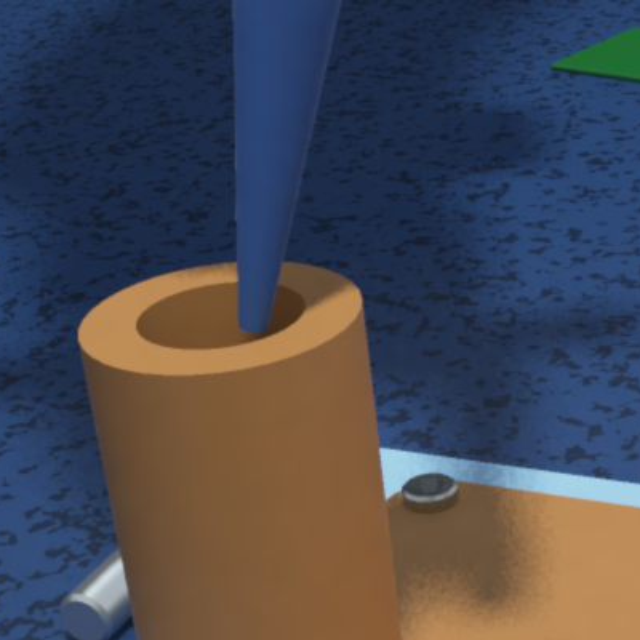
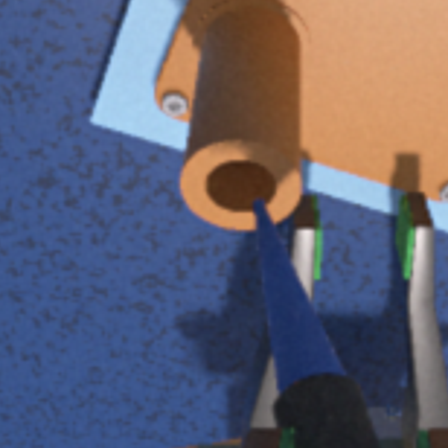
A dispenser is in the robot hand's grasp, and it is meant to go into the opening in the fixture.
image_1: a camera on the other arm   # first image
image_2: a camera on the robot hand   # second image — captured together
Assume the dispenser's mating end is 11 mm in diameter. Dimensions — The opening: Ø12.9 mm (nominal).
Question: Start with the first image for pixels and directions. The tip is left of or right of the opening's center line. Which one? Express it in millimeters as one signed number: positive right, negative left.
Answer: 2.2
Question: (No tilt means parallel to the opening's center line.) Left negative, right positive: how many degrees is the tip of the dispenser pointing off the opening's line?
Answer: -13°
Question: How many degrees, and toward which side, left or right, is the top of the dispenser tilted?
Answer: 13 degrees, right
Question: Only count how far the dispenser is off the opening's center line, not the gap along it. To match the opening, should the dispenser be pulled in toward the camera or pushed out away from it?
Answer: Pushed out
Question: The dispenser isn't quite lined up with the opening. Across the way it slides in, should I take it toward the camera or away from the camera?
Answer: away
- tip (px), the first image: (253, 326)
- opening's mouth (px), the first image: (221, 314)
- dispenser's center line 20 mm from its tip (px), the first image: (279, 65)
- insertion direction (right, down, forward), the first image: [0.06, 0.89, 0.45]
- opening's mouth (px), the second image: (240, 186)
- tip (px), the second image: (258, 203)
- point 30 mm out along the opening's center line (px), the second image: (232, 319)
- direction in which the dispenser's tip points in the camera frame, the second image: [-0.26, -0.69, 0.68]
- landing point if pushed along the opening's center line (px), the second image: (258, 201)
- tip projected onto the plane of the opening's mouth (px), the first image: (253, 331)
